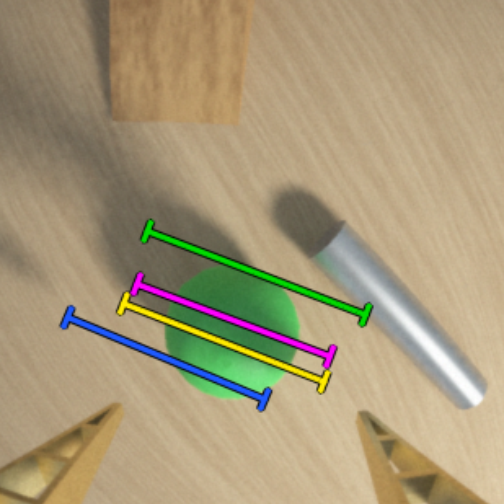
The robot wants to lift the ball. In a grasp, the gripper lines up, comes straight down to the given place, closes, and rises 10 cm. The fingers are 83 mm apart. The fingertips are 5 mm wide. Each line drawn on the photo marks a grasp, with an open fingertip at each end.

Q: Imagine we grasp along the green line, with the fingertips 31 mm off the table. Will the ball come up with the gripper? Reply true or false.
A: false
